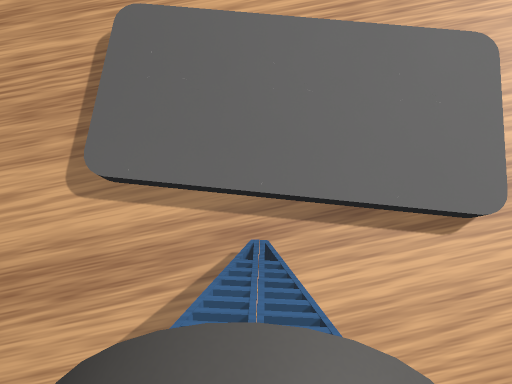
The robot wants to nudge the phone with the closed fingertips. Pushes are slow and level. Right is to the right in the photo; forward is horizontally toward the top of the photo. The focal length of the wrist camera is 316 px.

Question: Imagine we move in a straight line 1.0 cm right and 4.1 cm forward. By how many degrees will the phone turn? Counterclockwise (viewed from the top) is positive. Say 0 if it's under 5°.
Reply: 0

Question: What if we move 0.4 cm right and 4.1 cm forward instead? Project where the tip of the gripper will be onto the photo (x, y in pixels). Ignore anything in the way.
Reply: (269, 145)

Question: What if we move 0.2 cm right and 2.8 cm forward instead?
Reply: (263, 176)
